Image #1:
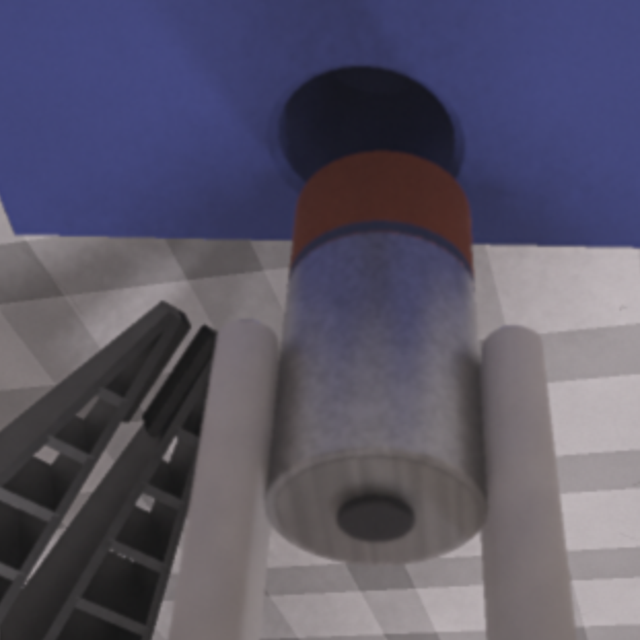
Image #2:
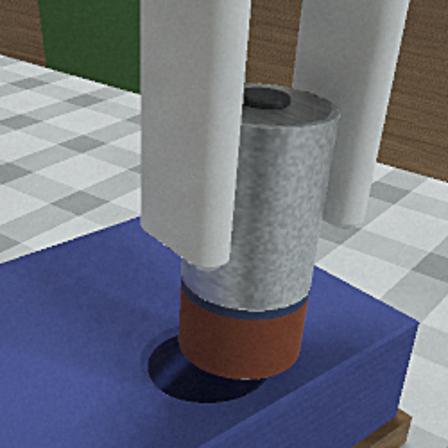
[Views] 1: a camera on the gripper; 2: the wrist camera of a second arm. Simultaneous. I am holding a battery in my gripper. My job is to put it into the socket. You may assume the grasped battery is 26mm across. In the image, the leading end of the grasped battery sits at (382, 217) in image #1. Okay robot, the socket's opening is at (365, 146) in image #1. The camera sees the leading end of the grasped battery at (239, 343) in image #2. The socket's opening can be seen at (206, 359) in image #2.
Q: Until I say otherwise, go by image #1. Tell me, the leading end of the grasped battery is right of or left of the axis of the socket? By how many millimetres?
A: 3.8 mm right
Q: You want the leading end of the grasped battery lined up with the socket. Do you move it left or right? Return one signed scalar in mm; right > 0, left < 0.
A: -3.8
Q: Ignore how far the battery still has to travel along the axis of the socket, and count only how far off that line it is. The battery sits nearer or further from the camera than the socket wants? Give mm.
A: Further, 7.0 mm.
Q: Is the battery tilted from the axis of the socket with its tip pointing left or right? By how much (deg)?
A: 3.4 degrees left
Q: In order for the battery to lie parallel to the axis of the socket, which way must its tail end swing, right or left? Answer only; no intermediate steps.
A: left
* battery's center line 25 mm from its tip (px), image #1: (379, 347)
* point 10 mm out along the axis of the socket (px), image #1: (359, 191)
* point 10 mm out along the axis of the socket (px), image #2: (206, 322)
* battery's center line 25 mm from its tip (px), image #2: (250, 236)
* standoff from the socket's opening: 7.3 mm
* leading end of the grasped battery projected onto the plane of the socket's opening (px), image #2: (238, 370)
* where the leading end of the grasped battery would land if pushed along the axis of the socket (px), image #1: (386, 184)
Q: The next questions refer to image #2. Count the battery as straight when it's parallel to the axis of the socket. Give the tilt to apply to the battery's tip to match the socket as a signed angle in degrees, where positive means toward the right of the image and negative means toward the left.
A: +2.6°
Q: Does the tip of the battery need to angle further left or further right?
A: Further right
